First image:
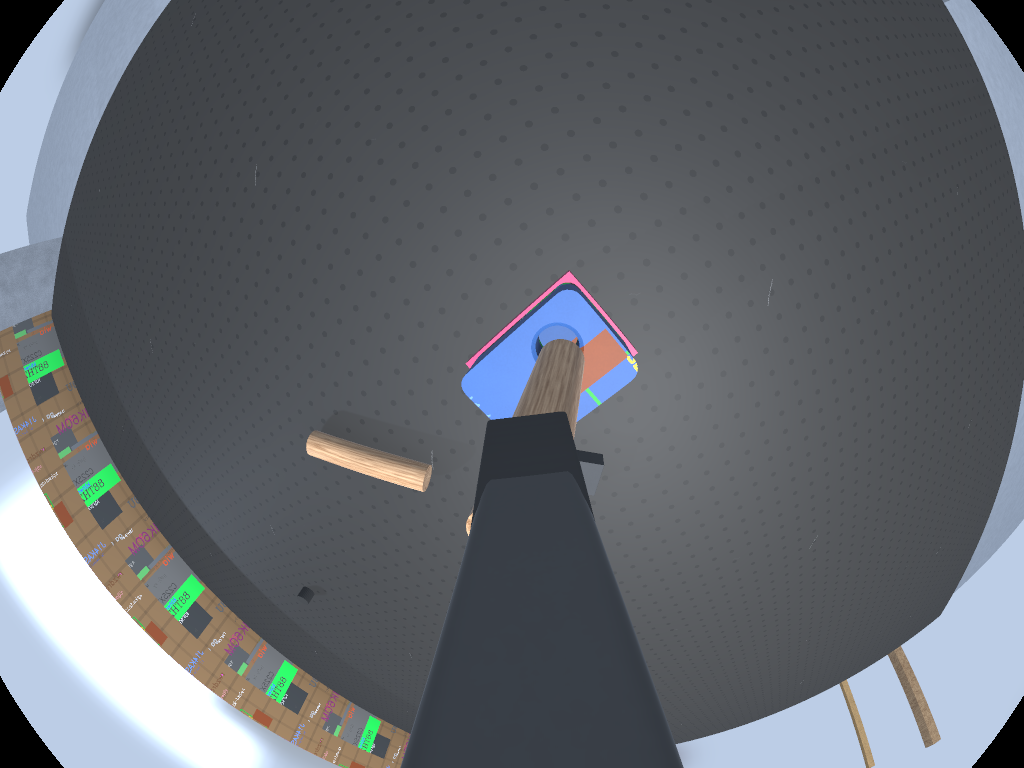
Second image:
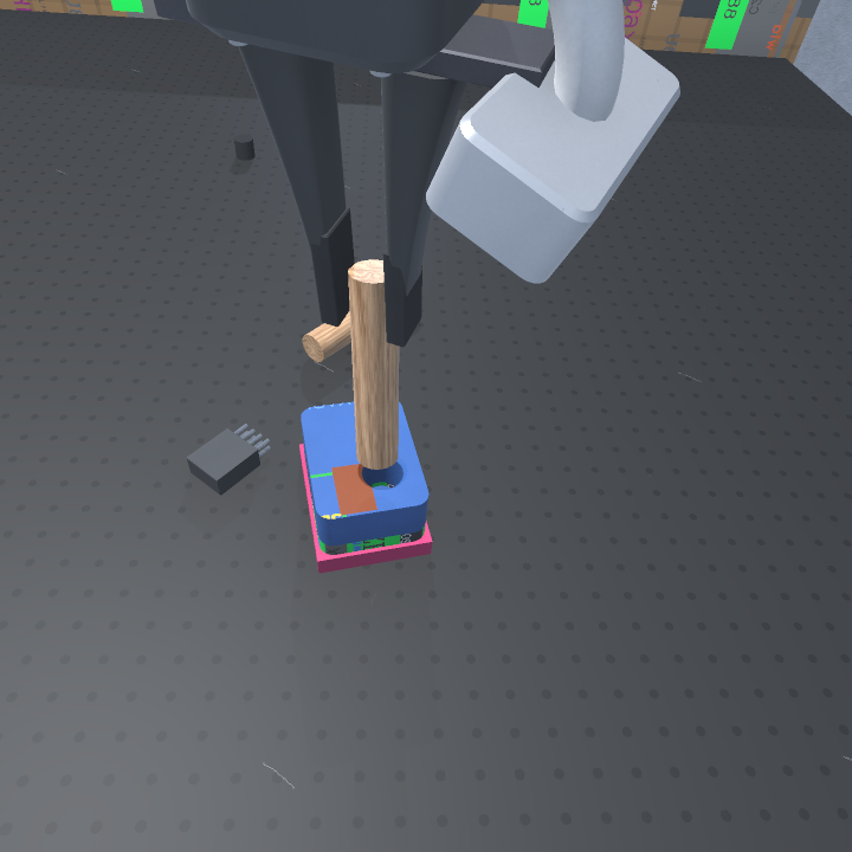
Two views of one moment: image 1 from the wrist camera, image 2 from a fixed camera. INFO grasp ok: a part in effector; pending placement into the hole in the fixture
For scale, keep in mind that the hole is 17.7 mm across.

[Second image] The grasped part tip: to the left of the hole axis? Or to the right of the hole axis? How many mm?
Left, 2.3 mm

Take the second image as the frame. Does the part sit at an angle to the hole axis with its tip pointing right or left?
Right

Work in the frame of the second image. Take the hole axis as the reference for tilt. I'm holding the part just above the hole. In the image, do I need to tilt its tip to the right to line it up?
No

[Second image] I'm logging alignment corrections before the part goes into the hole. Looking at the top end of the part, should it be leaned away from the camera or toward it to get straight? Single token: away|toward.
toward

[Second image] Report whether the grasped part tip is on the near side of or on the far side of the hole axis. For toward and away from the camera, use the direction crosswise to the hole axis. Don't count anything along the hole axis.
Near side

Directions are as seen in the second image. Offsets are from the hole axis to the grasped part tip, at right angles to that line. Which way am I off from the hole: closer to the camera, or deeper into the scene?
Closer to the camera.
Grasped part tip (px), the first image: [561, 360]
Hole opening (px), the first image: [557, 348]
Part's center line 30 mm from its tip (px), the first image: [550, 400]
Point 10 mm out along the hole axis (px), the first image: [556, 356]
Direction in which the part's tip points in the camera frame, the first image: [0.21, -0.45, 0.87]
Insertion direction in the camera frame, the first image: [0.12, -0.37, 0.92]
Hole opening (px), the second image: [382, 470]
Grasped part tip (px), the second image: [377, 455]
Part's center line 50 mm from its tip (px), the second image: [375, 352]
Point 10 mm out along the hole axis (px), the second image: [383, 454]
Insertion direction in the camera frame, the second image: [-0.07, 0.69, 0.72]
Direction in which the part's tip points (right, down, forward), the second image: [-0.03, 0.77, 0.63]
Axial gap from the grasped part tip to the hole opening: 10.5 mm
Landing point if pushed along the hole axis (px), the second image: [377, 471]
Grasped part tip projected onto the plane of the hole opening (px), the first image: [561, 352]

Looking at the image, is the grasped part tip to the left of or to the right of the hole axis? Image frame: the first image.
Right
